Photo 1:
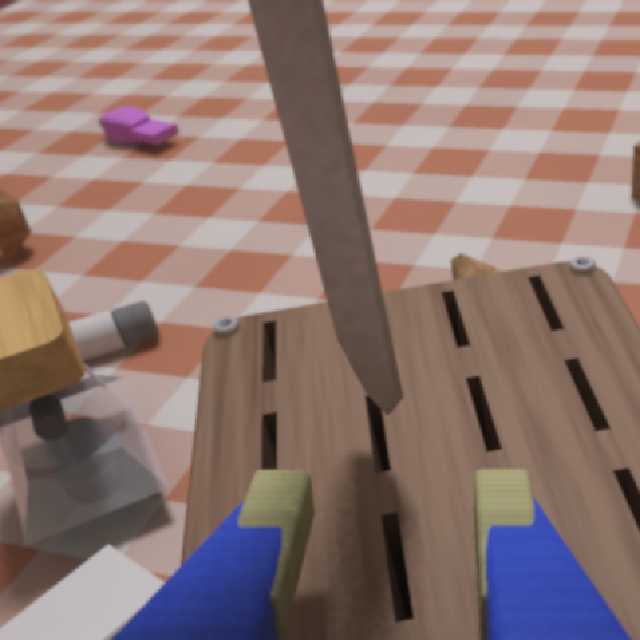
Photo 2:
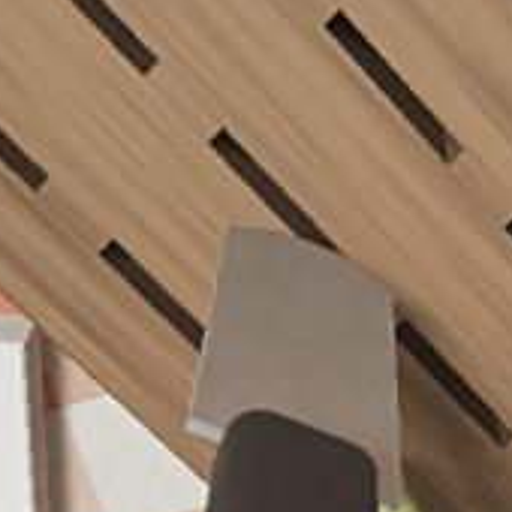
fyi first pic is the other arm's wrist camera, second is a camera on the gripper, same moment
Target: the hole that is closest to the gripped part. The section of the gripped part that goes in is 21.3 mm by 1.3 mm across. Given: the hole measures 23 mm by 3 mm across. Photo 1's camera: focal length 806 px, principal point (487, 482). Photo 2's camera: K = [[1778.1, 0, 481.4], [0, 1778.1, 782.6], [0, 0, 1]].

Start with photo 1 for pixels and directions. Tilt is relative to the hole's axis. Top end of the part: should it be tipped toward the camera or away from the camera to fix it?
away

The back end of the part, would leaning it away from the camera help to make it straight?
Yes

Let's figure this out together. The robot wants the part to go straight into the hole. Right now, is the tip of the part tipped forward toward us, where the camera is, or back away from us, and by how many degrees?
Back away from us, 2 degrees.

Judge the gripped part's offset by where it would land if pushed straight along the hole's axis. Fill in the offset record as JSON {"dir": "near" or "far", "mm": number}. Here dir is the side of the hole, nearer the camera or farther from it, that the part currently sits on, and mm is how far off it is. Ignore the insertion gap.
{"dir": "near", "mm": 4.9}

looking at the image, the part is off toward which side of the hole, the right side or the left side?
the right side

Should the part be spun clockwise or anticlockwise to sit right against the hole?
clockwise

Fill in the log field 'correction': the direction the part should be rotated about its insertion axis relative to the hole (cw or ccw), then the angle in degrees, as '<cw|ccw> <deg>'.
cw 24
